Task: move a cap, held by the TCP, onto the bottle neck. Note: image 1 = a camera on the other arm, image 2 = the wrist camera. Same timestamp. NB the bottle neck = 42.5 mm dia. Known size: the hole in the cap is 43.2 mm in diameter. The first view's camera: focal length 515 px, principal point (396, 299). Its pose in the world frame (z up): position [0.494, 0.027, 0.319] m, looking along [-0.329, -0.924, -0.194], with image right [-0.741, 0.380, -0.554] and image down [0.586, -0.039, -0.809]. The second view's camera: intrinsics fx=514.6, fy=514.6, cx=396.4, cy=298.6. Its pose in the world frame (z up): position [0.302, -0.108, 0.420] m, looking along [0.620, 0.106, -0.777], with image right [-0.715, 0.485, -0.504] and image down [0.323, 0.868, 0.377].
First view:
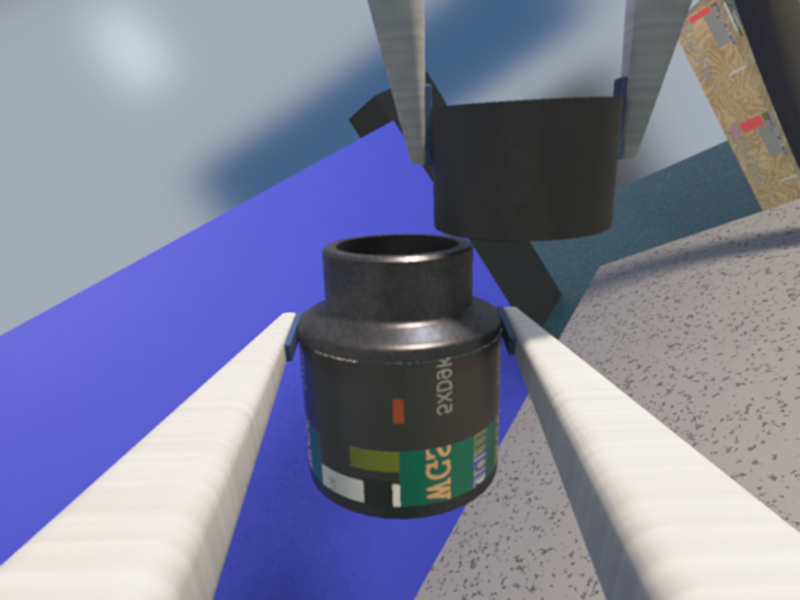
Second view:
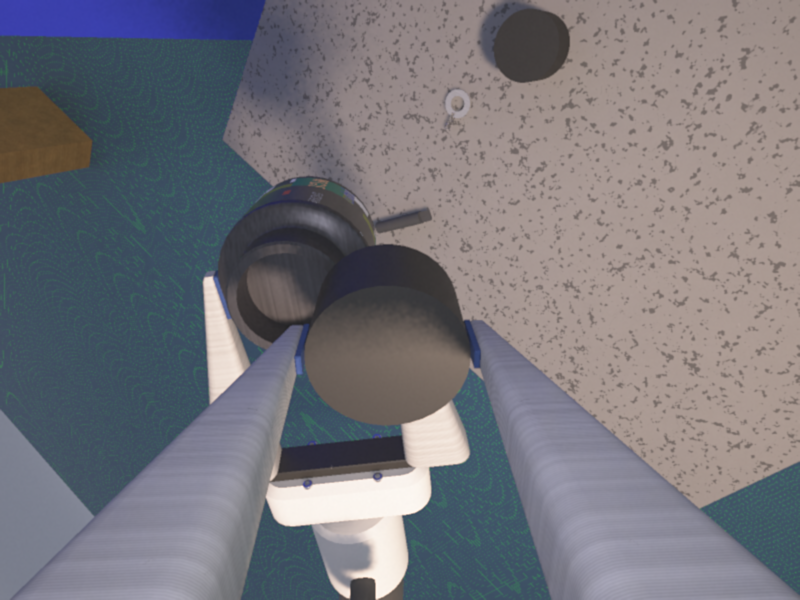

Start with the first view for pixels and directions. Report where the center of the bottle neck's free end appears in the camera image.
(397, 243)
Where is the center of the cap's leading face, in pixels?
(519, 223)
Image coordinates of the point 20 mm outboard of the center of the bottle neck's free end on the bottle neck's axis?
(395, 170)
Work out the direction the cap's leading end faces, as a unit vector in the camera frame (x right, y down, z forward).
[0.05, 0.95, 0.31]
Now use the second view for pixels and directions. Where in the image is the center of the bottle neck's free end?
(288, 301)
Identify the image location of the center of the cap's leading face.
(387, 309)
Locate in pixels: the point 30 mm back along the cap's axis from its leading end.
(387, 359)
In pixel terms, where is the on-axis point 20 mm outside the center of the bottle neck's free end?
(277, 328)
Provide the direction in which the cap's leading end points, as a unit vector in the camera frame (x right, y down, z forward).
[-0.02, -0.45, 0.89]
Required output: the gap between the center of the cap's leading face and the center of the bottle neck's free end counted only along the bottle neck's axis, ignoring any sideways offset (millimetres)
5 mm
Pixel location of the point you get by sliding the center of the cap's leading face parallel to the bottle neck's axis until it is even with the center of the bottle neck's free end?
(387, 302)
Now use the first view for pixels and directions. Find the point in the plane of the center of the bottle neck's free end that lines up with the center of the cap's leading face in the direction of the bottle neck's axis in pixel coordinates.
(519, 243)
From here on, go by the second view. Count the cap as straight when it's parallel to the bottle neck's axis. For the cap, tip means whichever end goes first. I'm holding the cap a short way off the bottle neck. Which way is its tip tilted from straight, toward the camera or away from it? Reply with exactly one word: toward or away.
toward
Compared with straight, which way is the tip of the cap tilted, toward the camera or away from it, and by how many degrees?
Toward the camera, 3°
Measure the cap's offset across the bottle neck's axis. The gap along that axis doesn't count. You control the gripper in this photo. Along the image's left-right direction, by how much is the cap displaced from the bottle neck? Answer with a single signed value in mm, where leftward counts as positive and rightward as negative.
-33 mm
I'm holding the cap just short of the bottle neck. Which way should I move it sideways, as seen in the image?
Left.
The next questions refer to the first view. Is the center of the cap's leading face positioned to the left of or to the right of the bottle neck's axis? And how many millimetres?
Right, 34 mm
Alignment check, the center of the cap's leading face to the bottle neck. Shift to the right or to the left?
Left
